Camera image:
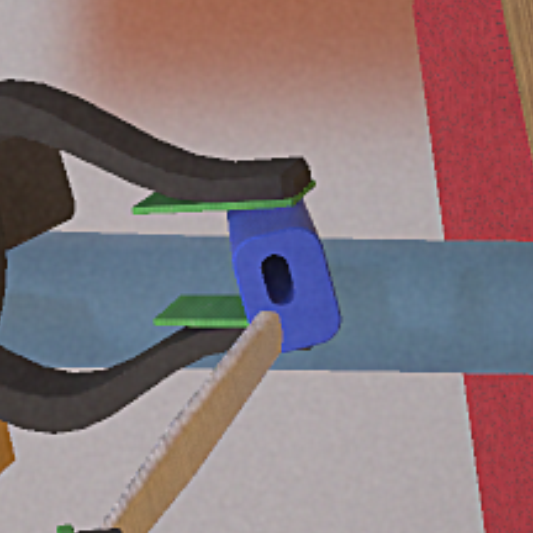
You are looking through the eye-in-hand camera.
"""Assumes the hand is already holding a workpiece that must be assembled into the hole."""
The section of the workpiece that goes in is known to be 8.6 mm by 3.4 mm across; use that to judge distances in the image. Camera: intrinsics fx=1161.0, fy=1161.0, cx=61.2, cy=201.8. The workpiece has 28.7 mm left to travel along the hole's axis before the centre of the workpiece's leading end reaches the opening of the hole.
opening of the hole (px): (278, 280)
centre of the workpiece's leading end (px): (275, 325)
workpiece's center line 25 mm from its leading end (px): (229, 386)
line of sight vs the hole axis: 16.9 degrees
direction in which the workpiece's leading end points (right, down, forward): [0.44, -0.29, 0.85]
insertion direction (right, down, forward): [0.11, -0.22, 0.97]
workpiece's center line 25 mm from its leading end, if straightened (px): (286, 377)
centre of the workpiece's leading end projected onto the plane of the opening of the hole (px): (265, 278)
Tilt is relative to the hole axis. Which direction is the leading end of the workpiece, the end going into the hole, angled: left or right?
right
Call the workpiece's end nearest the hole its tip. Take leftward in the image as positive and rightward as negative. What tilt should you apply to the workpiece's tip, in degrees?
20.7°
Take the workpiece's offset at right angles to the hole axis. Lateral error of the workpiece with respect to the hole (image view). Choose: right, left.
Left
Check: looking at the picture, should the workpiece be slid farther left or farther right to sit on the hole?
Farther right
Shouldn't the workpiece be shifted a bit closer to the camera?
No
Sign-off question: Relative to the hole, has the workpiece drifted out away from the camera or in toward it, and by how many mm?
In toward the camera, 0.8 mm
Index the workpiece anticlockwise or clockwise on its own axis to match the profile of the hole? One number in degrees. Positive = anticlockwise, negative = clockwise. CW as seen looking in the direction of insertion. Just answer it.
4.2
